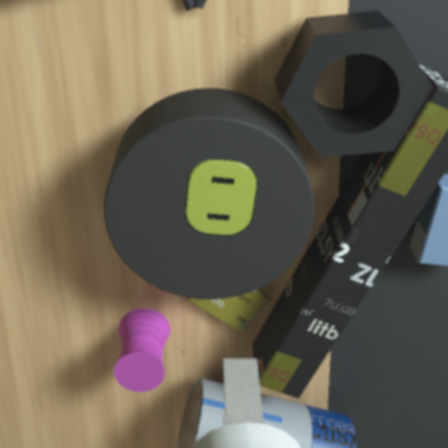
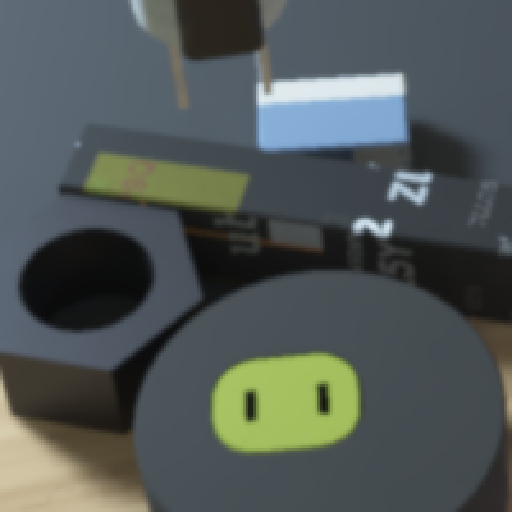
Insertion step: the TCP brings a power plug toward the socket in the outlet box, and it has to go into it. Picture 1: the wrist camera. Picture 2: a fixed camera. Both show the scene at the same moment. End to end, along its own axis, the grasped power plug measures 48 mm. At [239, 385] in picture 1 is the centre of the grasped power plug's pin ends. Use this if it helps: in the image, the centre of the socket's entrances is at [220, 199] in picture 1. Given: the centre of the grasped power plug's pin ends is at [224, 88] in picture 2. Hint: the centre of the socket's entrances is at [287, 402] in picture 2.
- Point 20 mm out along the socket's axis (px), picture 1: [222, 234]
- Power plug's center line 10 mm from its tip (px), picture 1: [242, 427]
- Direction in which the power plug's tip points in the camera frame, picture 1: [0.00, -0.40, 0.92]
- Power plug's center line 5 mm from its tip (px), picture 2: [220, 65]
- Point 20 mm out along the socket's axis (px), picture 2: [277, 332]
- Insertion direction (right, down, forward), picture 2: [-0.03, 0.66, 0.75]
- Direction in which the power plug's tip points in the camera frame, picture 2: [-0.03, 0.66, 0.75]
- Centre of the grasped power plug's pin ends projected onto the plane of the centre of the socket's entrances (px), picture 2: [270, 398]
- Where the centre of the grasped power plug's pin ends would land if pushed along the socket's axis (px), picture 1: [225, 191]
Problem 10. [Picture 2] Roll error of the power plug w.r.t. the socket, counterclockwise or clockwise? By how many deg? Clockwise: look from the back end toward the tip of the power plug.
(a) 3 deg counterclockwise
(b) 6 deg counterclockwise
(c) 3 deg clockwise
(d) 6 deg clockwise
b
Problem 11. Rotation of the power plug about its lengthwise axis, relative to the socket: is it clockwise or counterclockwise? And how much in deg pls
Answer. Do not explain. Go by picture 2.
6 deg counterclockwise
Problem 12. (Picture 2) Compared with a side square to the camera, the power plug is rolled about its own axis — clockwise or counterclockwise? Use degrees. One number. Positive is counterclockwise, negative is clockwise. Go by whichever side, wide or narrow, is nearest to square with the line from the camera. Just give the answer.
1
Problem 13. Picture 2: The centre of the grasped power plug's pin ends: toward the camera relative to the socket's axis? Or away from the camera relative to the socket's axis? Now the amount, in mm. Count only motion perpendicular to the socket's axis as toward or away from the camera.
1.5 mm away
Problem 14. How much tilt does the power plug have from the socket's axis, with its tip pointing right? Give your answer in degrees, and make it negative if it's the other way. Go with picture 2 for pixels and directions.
0
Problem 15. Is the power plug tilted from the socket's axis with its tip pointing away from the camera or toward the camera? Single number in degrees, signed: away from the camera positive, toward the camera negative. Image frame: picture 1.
0
